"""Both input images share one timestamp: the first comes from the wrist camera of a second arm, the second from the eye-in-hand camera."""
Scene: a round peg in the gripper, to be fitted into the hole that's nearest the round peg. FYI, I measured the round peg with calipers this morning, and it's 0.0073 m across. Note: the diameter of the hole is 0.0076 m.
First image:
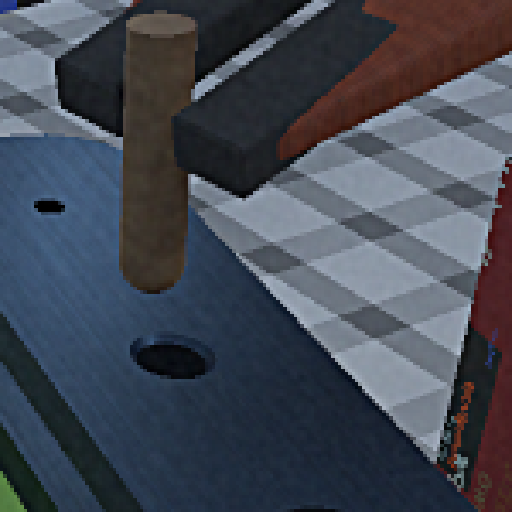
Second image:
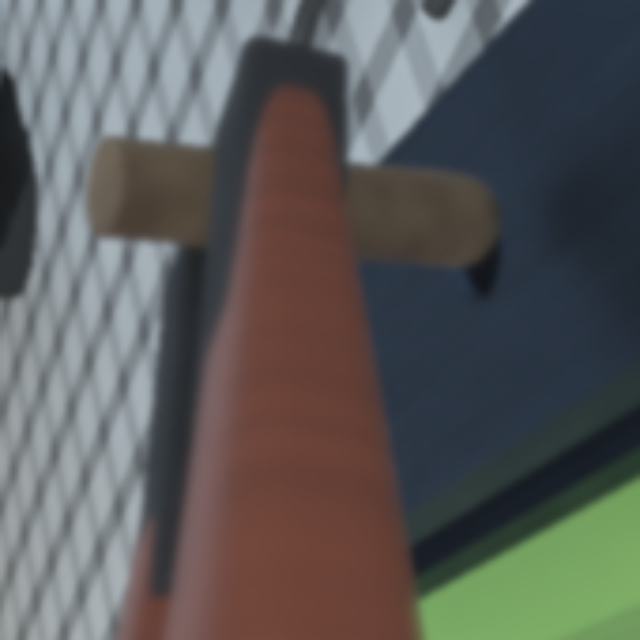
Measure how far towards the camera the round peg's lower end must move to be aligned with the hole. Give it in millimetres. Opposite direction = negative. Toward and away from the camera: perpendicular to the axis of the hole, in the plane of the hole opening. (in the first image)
8.6
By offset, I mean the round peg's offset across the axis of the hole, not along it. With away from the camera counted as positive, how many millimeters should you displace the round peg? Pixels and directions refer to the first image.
-8.6 mm
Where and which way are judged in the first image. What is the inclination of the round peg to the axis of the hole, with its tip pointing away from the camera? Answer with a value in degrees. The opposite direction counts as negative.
-3.6
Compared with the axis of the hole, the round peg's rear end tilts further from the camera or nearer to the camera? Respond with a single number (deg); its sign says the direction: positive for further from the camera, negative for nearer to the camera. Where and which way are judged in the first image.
3.6
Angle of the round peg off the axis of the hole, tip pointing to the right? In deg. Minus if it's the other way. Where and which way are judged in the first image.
4.9
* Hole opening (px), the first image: (172, 355)
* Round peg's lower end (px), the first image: (151, 289)
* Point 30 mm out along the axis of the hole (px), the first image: (208, 113)
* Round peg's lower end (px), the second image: (493, 223)
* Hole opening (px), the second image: (474, 250)
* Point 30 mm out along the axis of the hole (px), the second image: (123, 250)
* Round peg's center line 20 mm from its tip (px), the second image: (260, 201)
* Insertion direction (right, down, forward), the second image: [0.90, 0.00, 0.43]
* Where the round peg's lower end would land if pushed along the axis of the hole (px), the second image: (525, 223)
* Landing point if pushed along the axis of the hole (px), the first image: (148, 311)
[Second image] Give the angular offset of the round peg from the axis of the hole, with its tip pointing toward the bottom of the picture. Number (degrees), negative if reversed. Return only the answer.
4.4
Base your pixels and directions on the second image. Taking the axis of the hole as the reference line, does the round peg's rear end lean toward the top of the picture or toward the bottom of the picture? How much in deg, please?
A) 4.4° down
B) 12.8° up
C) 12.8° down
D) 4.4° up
D
